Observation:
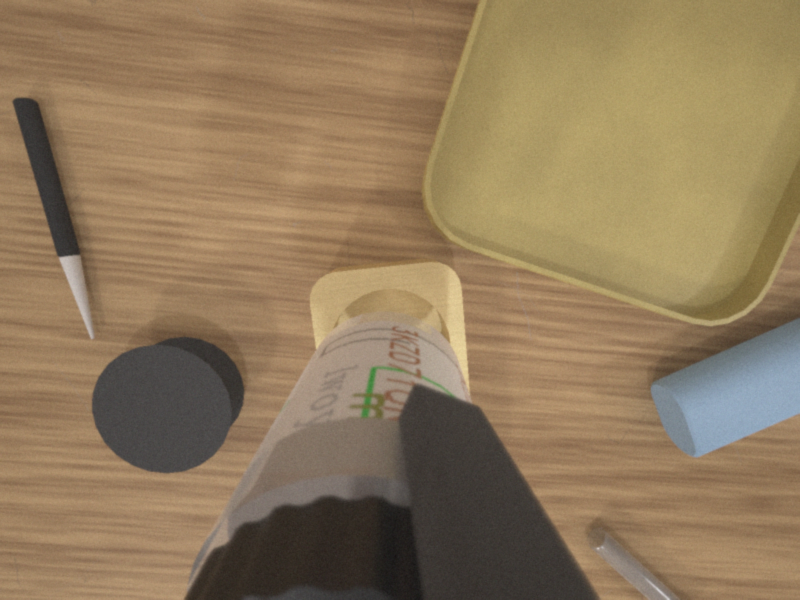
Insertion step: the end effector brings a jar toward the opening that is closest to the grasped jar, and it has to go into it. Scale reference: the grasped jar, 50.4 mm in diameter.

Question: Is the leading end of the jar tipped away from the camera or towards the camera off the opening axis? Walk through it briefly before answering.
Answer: If it were straight, the jar would be seen about 21° from end-on
It's seen about 27° from end-on
Its back end leans 27 - 21 = 6° away from the camera, so its leading end points towards the camera
So: towards

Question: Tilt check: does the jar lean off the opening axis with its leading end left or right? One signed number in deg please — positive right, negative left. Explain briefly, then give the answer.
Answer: Leading end at (385, 382)
50 mm back along its center line: (373, 492)
If it were straight, that would be at (386, 469)
The difference has a component of 14.6 px left
At about 4.82 px/mm, that's 14.6 / 4.82 = 3.0 mm
Its back end leans asin(3.0 / 50) = 3° that way, so its leading end points right
So: 3

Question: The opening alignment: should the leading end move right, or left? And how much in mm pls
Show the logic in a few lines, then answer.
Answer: Leading end at (385, 382), opening at (390, 348)
Gap along the axis ≈ 39.2 mm
Pushed straight in, it lands at (385, 349)
Its miss has a component of 5.3 px left
Scale that way ≈ 2.32 px/mm
Offset = 5.3 / 2.32 = 2.3 mm
So: right, 2.3 mm

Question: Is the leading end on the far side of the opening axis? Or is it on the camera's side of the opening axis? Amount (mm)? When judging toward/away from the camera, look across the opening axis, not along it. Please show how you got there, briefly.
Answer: Leading end at (385, 382), opening at (390, 348)
Gap along the axis ≈ 39.2 mm
Pushed straight in, it lands at (385, 349)
Its miss has a component of 0.2 px away from the camera
Scale that way ≈ 2.25 px/mm
Offset = 0.2 / 2.25 = 0.1 mm
So: far side, 0.1 mm

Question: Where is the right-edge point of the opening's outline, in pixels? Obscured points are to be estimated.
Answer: (450, 346)

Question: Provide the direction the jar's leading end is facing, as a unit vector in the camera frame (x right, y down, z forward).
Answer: [0.02, -0.26, 0.97]
